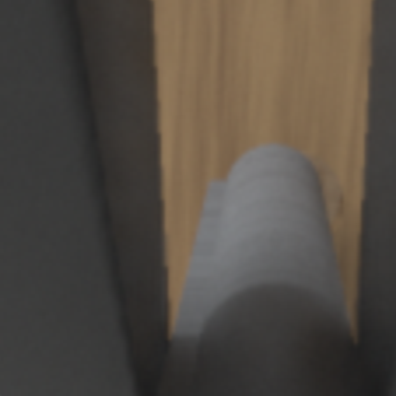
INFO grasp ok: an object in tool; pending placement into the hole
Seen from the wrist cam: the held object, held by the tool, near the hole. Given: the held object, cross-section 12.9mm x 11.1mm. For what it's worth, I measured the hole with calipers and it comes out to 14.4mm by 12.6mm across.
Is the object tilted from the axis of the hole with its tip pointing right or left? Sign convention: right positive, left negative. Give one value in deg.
-0.4

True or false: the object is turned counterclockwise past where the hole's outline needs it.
True

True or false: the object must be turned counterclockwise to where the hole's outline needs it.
False

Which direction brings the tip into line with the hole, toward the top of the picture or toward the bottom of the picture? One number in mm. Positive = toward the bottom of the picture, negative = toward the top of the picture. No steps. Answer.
+1.6

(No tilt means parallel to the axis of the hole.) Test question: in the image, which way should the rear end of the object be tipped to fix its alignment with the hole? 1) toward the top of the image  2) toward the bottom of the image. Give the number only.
1

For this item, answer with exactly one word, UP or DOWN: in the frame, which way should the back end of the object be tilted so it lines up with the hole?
UP
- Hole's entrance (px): [289, 203]
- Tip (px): [273, 192]
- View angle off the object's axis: 11.5°
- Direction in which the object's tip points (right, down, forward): [0.01, -0.32, 0.95]
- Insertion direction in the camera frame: [0.01, -0.29, 0.96]

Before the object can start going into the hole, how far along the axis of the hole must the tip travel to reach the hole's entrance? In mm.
Hard to tell when looking along the axis: about 0 to 13 mm. A look from the side would settle it.
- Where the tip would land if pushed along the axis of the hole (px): [273, 190]
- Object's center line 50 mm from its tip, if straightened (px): [271, 307]
